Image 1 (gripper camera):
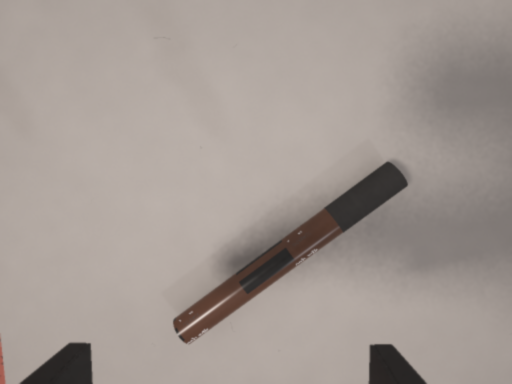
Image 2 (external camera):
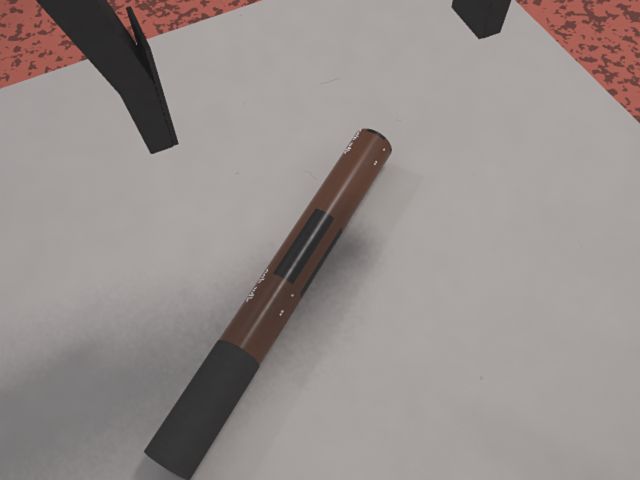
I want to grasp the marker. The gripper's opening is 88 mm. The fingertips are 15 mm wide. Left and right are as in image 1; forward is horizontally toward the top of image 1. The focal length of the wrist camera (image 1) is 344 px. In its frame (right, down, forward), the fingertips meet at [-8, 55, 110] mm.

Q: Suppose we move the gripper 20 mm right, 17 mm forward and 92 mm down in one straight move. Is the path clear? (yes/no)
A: no
